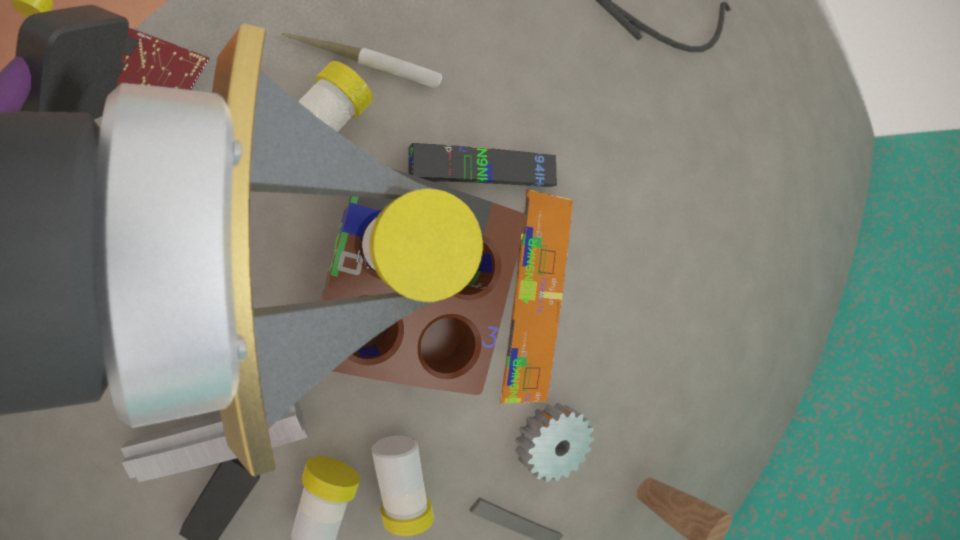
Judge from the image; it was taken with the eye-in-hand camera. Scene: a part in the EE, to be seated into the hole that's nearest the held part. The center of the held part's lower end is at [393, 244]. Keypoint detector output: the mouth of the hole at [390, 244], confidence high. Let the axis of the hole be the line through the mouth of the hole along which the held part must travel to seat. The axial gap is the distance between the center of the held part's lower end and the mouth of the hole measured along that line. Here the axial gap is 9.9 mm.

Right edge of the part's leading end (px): [421, 244]
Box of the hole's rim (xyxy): [359, 213, 420, 275]
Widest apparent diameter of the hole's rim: 62 px
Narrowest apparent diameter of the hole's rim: 61 px
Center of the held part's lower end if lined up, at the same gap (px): [395, 244]
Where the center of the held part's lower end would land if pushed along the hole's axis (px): [389, 244]
